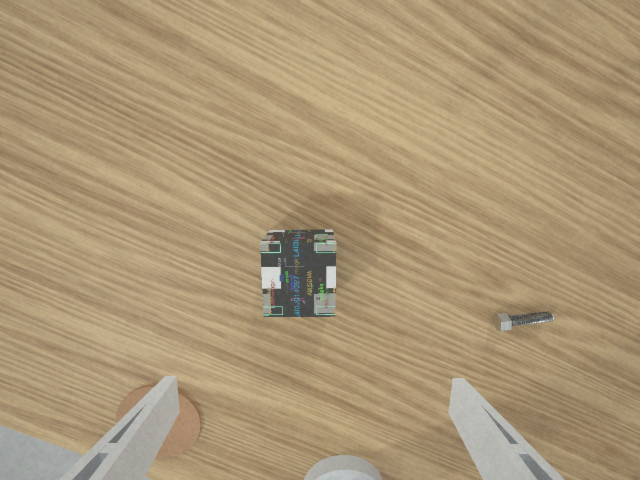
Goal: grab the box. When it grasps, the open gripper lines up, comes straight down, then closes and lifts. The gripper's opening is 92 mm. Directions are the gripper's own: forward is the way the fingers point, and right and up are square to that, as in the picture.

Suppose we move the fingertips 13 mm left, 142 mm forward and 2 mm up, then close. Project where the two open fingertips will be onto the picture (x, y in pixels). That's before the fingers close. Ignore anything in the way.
(239, 264) and (357, 265)

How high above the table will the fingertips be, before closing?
43 mm

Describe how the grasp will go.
It's held firmly, and lifts cleanly.

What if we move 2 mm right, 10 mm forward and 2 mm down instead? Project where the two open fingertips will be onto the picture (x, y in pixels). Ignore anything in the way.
(194, 378) and (442, 380)
